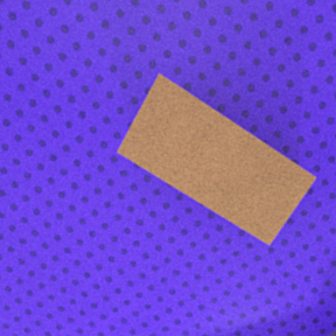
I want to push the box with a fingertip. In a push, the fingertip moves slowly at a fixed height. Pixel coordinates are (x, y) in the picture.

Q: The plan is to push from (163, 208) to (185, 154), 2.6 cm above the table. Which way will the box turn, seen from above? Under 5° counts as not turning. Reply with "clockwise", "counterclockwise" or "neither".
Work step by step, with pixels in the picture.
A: In the picture, it goes mostly up.
The center of mass is at (218, 163).
The push's line passes left of the center of mass.
Pushing up, left of the center of mass, turns it clockwise.
Answer: clockwise
